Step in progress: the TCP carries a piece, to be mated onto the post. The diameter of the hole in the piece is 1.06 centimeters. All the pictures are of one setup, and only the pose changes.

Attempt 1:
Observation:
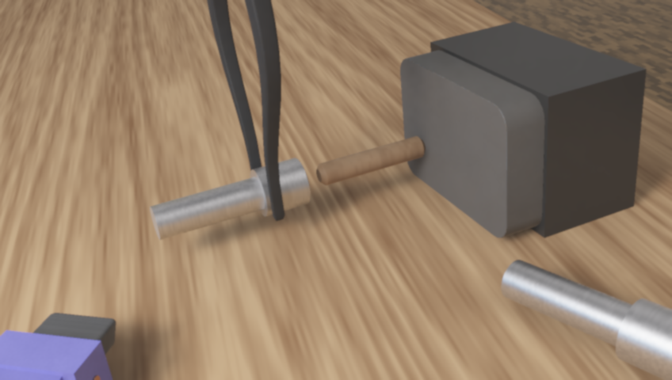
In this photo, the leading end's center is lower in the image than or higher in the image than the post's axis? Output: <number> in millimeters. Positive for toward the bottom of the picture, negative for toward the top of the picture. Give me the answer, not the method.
0
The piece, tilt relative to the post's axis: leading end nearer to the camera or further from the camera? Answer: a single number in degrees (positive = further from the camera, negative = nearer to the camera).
0
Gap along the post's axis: 8 mm

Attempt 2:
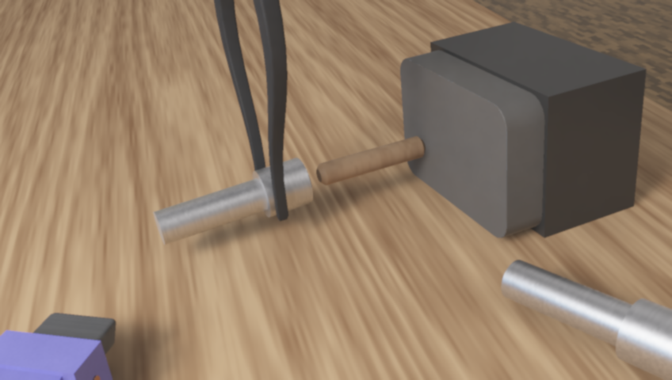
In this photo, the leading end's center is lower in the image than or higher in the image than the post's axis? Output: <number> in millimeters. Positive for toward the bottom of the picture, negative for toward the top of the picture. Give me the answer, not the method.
0
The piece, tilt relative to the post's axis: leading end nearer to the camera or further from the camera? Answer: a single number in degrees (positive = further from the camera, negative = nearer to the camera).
-1
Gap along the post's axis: 7 mm

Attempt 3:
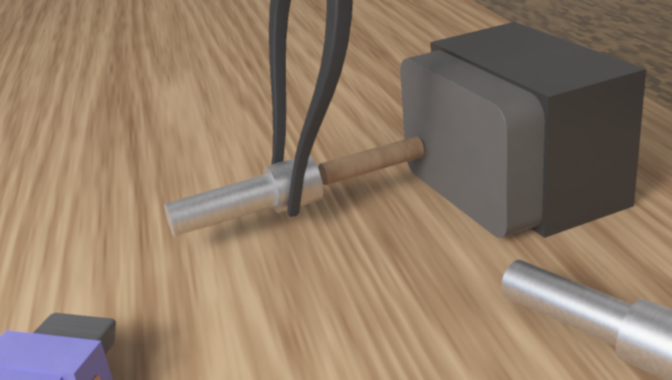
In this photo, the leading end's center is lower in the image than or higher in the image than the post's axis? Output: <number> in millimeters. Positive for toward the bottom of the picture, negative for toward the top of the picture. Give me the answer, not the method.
0
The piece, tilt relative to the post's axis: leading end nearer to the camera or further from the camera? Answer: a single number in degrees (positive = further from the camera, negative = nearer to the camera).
0
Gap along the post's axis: 2 mm

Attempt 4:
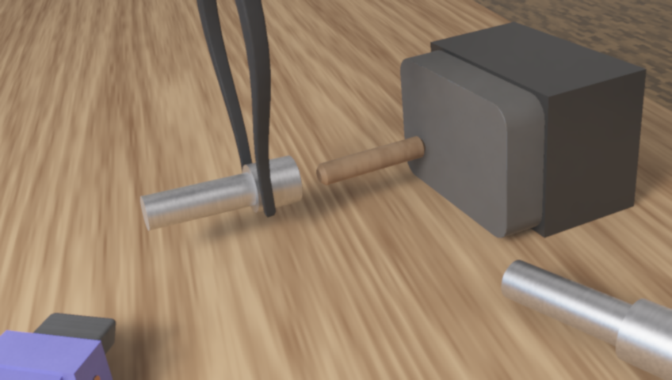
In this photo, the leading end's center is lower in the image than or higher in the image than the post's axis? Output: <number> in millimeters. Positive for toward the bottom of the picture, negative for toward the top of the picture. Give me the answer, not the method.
-2
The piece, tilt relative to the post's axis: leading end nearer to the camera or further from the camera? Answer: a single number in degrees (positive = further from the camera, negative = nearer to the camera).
2
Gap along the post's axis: 11 mm

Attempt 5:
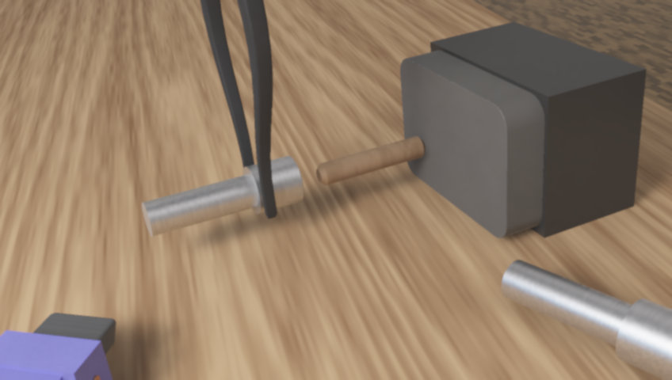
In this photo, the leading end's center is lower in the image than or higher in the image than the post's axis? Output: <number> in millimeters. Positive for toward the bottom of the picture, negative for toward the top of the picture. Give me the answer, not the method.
-2
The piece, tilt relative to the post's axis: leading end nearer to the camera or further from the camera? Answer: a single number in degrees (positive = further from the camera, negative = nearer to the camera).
2
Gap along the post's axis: 11 mm

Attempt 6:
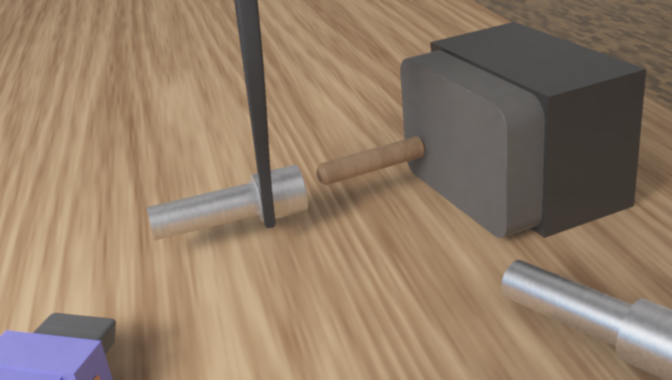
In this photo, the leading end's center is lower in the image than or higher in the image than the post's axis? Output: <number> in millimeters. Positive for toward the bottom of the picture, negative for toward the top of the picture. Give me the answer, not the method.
3
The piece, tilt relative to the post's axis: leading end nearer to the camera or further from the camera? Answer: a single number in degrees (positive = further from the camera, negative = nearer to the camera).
-5
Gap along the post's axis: 10 mm

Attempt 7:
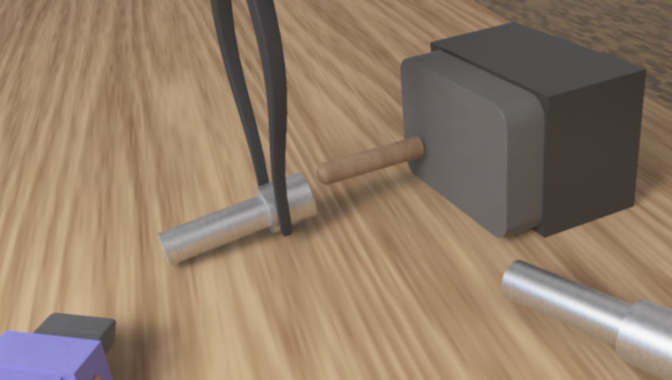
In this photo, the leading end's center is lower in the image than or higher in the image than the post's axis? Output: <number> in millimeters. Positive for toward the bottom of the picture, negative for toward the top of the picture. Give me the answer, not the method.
6
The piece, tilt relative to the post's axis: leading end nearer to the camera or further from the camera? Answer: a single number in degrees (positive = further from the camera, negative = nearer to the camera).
-3
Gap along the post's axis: 8 mm

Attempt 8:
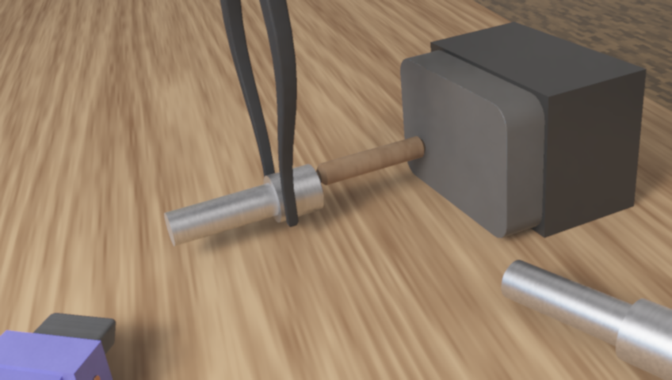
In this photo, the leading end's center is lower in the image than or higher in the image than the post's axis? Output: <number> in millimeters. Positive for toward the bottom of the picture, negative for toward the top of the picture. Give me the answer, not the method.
4
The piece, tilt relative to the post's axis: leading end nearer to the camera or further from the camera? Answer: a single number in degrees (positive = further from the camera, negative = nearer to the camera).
0
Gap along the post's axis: 3 mm
